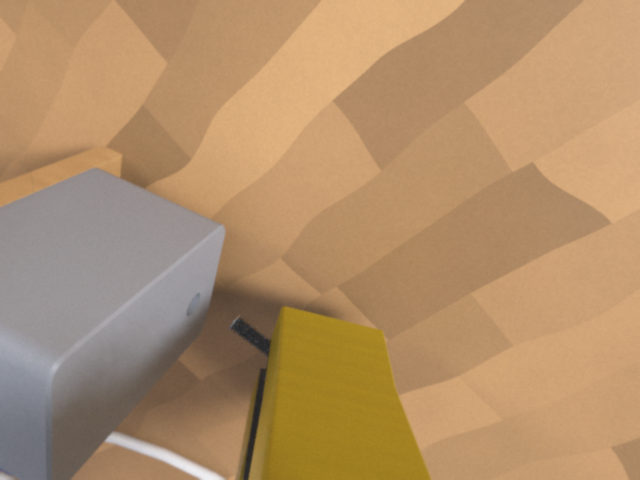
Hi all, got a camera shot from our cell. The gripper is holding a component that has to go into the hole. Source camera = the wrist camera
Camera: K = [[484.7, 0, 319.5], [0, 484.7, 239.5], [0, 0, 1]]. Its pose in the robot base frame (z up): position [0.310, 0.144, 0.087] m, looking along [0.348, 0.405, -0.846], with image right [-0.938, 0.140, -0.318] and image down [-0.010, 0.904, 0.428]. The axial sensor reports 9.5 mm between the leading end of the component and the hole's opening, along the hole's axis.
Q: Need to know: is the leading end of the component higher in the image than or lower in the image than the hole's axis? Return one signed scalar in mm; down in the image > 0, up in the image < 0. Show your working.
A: Leading end at (234, 322), hole at (193, 304)
Gap along the axis ≈ 9.5 mm
Pushed straight in, it lands at (194, 302)
Its miss has a component of 2.0 px up in the image
Scale that way ≈ 4.9 px/mm
Offset = 2.0 / 4.9 = 0.4 mm
=> -0.4
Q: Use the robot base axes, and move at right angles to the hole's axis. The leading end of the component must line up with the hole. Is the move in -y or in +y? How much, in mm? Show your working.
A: Move down in the image ≈ 0.4 mm, along [0.31, 0.64, 0.70]
Move away from the camera ≈ 0.3 mm, along [0.31, 0.63, -0.71]
y: 0.4 × 0.64 + 0.3 × 0.63 = 0.4 mm
=> +y, 0.4 mm
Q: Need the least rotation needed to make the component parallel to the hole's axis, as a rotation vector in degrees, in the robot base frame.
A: [-1, -2, 14]
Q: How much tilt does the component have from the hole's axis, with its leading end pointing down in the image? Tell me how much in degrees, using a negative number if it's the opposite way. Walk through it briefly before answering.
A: Leading end at (234, 322)
10 mm back along its center line: (272, 351)
If it were straight, that would be at (277, 343)
The difference has a component of 9.8 px down in the image
At about 5.02 px/mm, that's 9.8 / 5.02 = 2.0 mm
Its back end leans asin(2.0 / 10) = 12° that way, so its leading end points up in the image
=> -12
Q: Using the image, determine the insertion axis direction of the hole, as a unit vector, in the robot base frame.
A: [0.90, -0.44, 0.00]
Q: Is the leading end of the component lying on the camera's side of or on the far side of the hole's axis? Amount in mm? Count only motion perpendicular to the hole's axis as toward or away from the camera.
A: camera's side, 0.3 mm
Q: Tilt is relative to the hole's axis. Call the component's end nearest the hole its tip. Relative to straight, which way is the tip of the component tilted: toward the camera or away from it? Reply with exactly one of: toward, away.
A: toward
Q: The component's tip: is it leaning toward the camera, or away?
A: toward
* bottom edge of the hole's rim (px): (187, 315)
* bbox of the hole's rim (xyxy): [186, 293, 200, 316]
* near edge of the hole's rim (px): (189, 302)
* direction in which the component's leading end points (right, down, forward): [-0.80, -0.60, 0.03]
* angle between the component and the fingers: 70°
